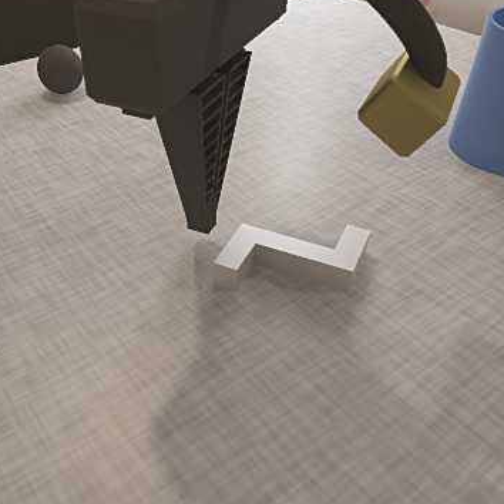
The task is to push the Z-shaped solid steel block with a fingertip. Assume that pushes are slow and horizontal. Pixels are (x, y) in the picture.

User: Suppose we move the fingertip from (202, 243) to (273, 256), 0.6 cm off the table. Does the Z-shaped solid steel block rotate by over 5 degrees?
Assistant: No
